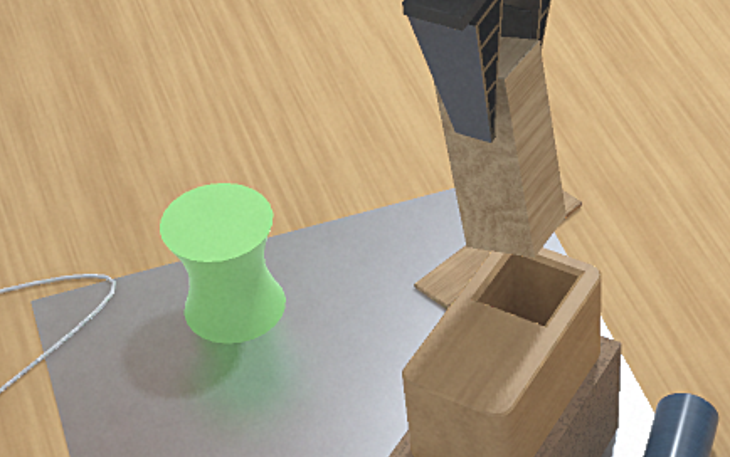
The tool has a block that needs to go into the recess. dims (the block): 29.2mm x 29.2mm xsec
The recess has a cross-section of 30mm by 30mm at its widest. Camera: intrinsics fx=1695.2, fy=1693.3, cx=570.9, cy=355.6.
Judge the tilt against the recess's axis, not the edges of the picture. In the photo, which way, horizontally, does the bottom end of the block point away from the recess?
Right

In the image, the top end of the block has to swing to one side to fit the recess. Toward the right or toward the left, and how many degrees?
Toward the right, 7°

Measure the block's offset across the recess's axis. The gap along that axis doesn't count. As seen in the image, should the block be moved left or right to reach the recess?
Right

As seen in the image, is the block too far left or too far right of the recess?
Too far left

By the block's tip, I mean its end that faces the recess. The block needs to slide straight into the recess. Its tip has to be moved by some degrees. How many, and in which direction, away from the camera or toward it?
12 degrees, away from the camera.

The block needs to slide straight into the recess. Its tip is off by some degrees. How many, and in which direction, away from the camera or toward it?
12 degrees, toward the camera.

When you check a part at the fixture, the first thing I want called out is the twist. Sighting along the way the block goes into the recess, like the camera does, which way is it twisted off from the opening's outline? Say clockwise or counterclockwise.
counterclockwise

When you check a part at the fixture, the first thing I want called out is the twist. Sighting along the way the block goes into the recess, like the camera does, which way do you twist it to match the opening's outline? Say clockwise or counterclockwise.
clockwise

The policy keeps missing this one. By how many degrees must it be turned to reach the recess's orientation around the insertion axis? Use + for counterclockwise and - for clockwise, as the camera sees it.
-3°

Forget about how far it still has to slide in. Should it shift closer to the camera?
Yes
